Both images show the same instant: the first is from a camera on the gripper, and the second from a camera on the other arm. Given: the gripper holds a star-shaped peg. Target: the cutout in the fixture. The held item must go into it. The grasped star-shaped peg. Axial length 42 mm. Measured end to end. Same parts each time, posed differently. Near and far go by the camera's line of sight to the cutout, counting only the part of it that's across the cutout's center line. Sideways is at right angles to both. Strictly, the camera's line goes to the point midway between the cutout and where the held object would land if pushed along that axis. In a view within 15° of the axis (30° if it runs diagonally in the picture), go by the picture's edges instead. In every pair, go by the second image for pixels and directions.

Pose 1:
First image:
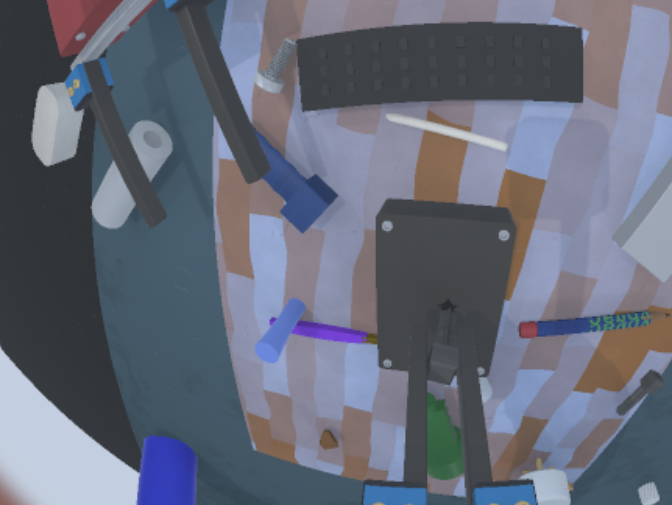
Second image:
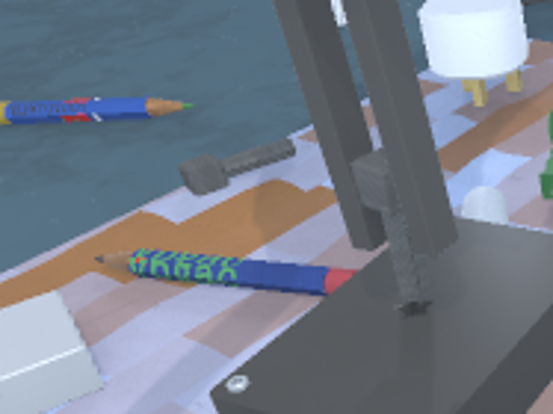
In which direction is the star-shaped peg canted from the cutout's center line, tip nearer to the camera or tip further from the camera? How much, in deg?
further, 2 degrees
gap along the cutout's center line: 2.7 mm

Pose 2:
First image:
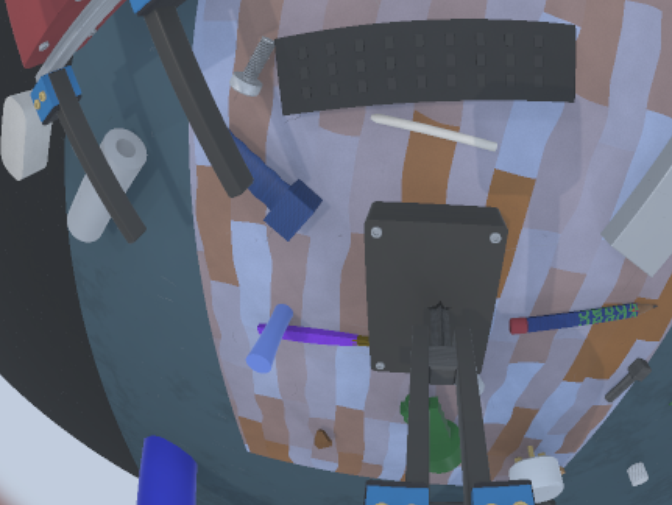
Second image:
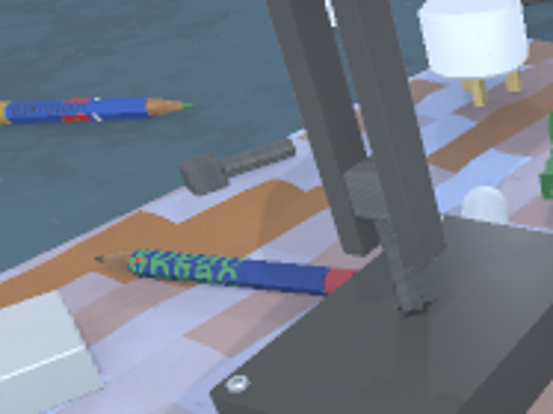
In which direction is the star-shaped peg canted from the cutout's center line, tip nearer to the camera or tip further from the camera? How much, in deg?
0 degrees
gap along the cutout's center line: 1.2 mm

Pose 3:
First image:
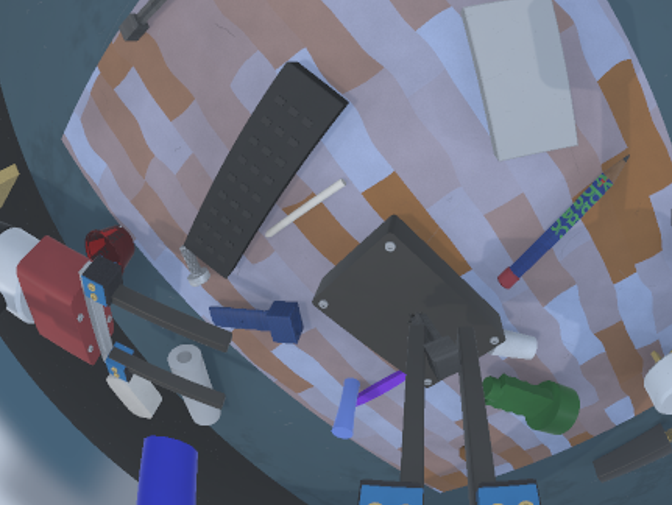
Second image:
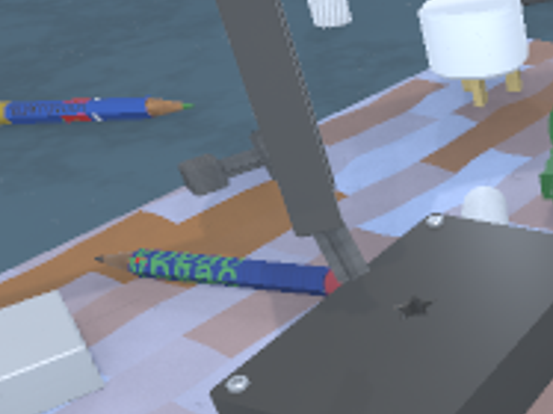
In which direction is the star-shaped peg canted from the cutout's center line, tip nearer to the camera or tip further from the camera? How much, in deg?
nearer, 18 degrees
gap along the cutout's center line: 13.7 mm
